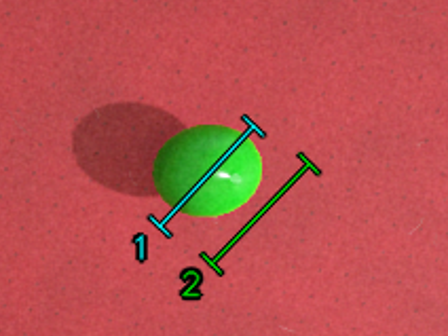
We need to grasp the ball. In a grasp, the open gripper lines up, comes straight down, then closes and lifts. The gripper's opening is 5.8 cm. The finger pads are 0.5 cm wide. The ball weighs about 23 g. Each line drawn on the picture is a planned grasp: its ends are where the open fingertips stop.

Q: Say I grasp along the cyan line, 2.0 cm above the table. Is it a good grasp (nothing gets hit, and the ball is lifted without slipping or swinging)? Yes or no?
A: Yes
